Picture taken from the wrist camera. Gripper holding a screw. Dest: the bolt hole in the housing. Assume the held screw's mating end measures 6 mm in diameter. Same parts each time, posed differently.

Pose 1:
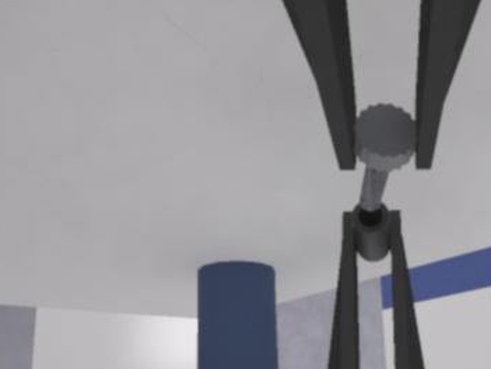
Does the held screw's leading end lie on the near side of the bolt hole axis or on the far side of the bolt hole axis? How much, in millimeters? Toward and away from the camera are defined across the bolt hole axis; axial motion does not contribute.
Far side, 2.2 mm
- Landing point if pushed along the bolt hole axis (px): [370, 208]

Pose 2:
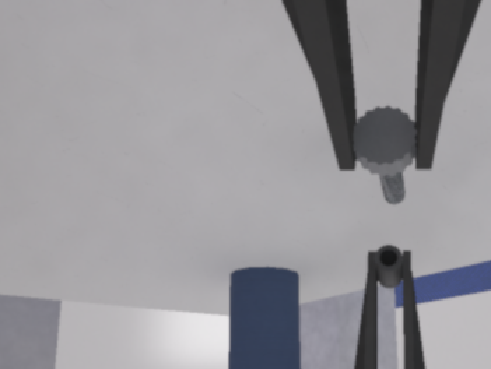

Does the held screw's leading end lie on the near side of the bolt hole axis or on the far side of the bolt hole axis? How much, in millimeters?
Near side, 3.2 mm
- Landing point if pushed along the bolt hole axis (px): [397, 265]

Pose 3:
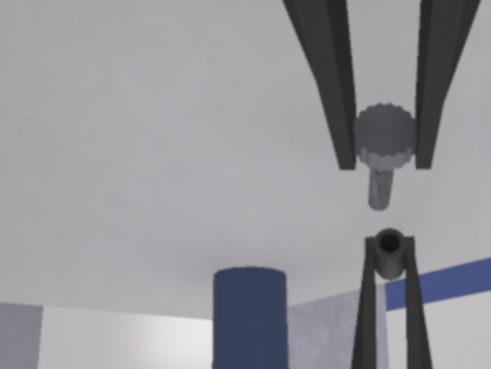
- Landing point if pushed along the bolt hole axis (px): [381, 243]

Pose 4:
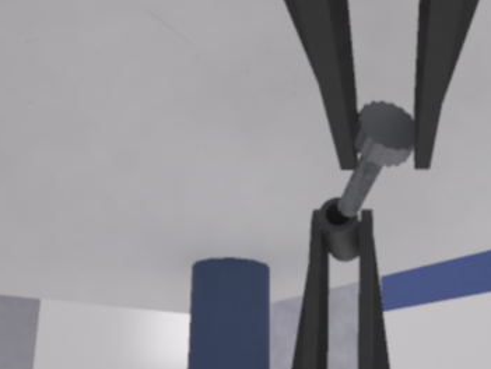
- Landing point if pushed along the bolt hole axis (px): [349, 212]
